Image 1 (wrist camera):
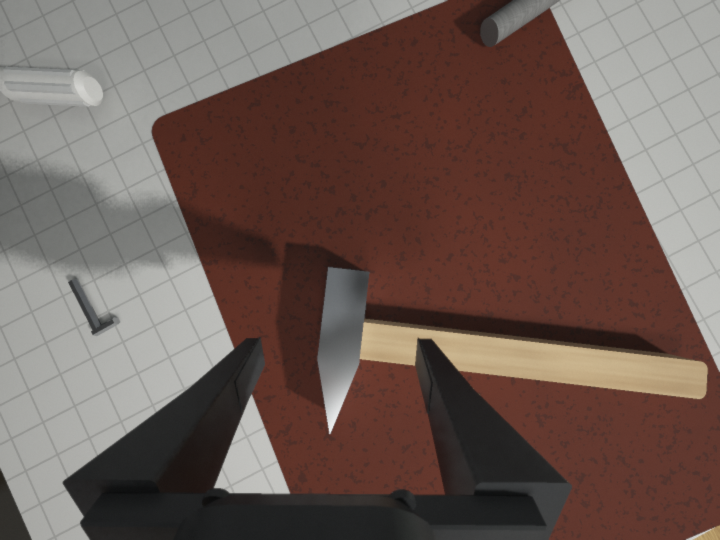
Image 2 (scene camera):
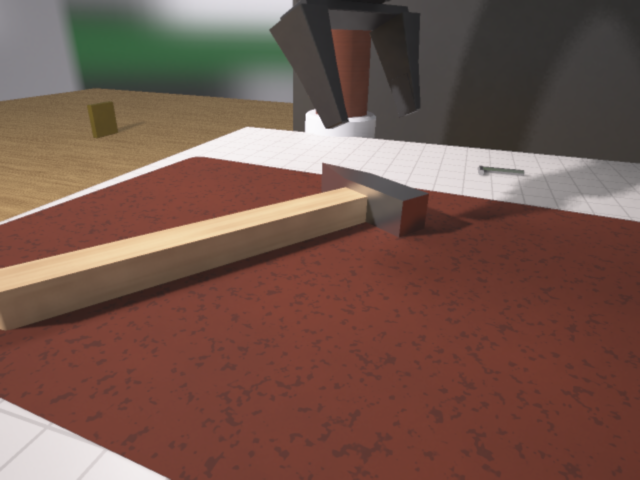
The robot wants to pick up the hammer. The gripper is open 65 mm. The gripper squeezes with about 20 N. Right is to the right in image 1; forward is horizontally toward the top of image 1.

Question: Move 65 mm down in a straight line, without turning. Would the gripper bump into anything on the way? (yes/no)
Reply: yes
